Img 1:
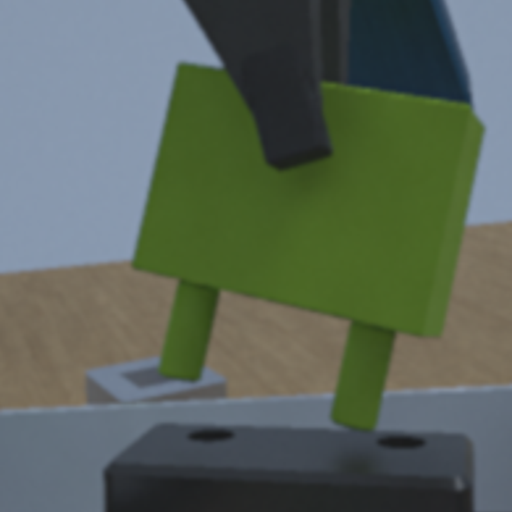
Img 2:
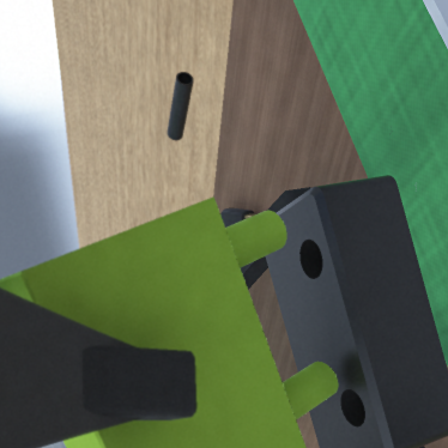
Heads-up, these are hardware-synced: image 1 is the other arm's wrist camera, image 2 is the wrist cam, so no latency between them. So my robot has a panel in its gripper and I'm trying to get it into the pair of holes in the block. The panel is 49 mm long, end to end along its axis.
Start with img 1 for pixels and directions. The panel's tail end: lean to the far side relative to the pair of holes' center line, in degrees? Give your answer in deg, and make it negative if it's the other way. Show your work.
If it were straight, the panel would be seen about 77° from end-on
It's seen about 82° from end-on
Its tail end leans 82 - 77 = 5° to the far side, so its leading end points to the near side
Answer: 5

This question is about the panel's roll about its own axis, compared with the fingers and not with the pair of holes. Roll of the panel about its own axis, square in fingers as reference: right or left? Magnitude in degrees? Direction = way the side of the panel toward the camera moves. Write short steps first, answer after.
Across its leading end, its midline runs from (159, 373) to (374, 432)
Square in the fingers, that would run from (153, 373) to (377, 430)
So it's rolled about 8° left
Answer: Left, 8 degrees

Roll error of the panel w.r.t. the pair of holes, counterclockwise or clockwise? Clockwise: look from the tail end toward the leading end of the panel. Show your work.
Across its leading end, its midline runs from (159, 373) to (374, 432)
Matched to the pair of holes, that would run from (152, 374) to (377, 430)
So it's rolled about 10° clockwise
Answer: Clockwise

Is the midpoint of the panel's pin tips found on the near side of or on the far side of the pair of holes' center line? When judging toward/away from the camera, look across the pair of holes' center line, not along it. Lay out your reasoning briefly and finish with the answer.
Img 1: leading end at (262, 401), pair of holes at (304, 438)
Img 2: leading end at (301, 305), pair of holes at (331, 334)
Let g be the gap along the axis, d the offset away from img 1's camera, and s the offset to the right in img 1
s ≈ -6.3 mm
In img 1 it looks 5.6 mm out along the axis: 0.96 g + 0.26 d + 0.01 s = 5.6
In img 2 it looks 4.1 mm out along the axis: 0.83 g - 0.55 d - 0.12 s = 4.1
Solving: g = 5.4 mm, d = 2.0 mm
Answer: Far side
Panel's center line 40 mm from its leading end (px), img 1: (318, 146)
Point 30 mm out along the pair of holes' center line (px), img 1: (301, 240)
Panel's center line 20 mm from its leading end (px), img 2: (220, 350)
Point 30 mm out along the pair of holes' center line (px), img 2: (189, 373)
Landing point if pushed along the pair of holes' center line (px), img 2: (324, 299)
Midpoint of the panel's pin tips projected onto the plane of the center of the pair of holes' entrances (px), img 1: (263, 436)
